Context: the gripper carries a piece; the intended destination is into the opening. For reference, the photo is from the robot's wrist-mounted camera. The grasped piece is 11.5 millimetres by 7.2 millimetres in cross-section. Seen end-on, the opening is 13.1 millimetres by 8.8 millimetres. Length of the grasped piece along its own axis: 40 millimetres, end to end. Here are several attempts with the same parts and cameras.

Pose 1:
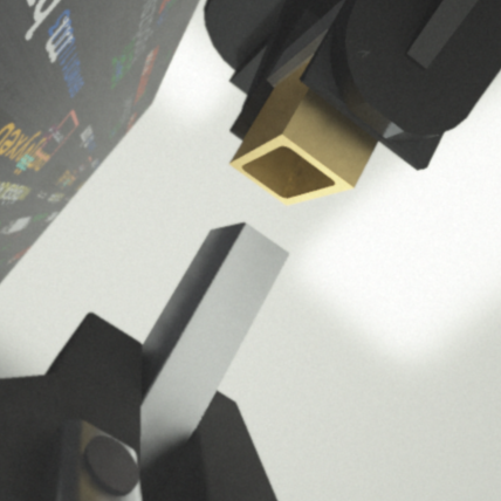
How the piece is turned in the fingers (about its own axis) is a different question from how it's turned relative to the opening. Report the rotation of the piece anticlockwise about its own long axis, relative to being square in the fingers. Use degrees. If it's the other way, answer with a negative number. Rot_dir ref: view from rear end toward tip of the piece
0

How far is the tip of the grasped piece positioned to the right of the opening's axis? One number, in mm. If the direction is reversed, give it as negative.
0.0

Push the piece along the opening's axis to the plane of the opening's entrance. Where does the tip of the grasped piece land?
(284, 174)

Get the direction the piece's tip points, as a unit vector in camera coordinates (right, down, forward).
[0.52, -0.83, 0.21]

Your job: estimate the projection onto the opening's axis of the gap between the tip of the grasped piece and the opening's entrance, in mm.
10.9 mm

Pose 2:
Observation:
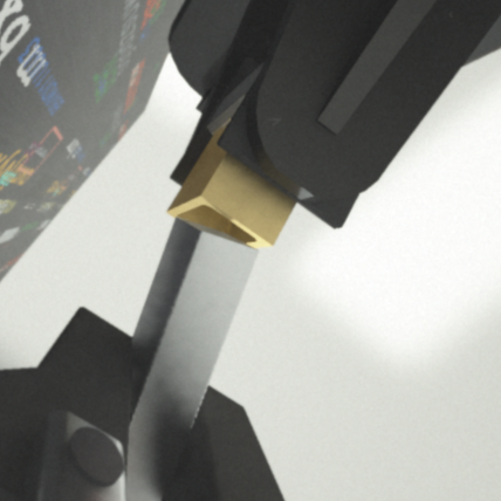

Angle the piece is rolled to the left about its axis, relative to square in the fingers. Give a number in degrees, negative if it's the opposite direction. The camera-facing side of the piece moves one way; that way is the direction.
-4

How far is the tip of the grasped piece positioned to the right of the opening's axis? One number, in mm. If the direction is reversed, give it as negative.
0.3

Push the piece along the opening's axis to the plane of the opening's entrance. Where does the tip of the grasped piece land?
(228, 207)

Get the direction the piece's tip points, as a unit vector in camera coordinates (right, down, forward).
[0.33, -0.94, -0.08]

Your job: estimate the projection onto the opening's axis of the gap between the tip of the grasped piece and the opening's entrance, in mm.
3.5 mm

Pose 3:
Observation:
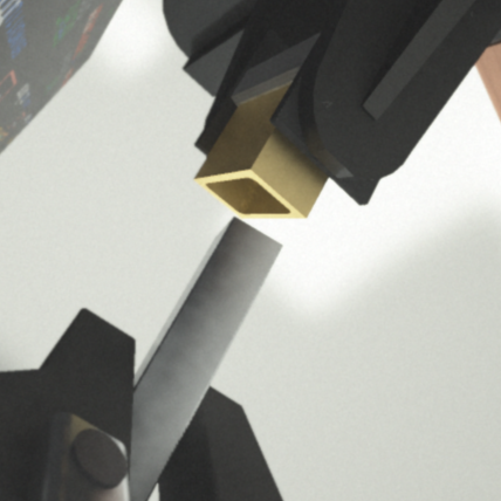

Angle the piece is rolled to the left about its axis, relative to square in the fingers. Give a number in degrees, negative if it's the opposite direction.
13

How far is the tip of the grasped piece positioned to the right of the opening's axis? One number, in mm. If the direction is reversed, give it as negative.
3.2

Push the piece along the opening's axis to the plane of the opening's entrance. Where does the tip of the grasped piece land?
(270, 198)

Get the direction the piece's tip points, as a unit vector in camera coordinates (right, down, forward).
[0.52, -0.81, 0.27]

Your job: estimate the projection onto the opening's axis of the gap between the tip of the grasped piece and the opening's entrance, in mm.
7.2 mm

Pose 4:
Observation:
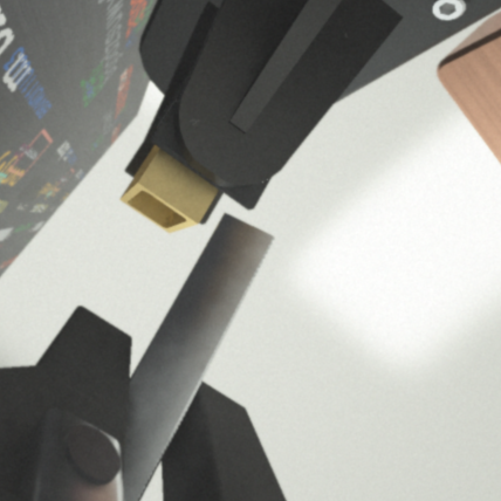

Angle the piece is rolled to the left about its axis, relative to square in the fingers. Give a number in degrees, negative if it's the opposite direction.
23

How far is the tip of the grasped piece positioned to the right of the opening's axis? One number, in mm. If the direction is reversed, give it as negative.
13.9

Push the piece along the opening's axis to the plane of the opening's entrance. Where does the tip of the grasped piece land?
(245, 236)

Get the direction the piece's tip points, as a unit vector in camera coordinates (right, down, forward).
[0.51, -0.80, 0.31]

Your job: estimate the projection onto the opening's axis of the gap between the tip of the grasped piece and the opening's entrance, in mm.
0.7 mm

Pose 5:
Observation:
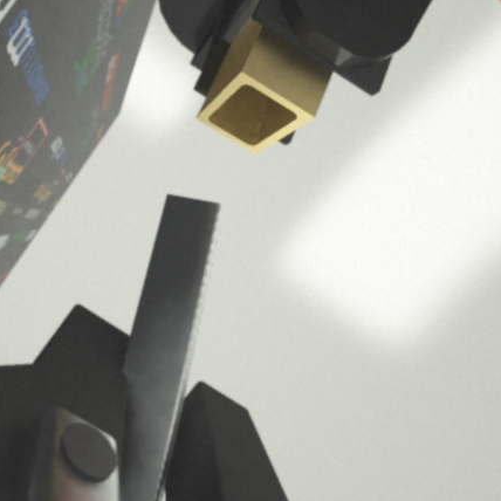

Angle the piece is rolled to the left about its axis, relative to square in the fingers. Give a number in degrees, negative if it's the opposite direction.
26

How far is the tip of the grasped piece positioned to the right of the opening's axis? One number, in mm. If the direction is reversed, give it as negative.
-1.4

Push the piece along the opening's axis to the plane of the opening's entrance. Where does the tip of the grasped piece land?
(237, 121)

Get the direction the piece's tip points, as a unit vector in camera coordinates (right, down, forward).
[0.25, -0.91, 0.32]

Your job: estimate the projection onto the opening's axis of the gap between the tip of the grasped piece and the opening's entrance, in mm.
16.2 mm

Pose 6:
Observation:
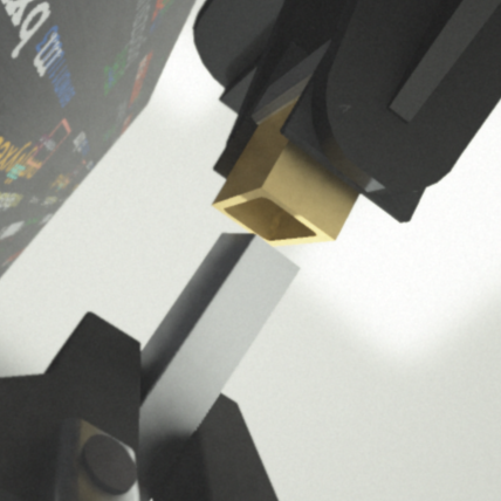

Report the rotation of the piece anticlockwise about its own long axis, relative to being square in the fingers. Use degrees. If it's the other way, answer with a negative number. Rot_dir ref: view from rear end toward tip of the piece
0

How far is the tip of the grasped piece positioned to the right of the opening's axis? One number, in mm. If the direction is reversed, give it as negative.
0.8

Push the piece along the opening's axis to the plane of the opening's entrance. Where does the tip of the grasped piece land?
(274, 219)

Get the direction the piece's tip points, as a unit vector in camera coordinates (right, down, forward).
[0.57, -0.81, 0.12]

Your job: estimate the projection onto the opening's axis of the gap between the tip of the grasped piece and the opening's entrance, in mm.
4.6 mm
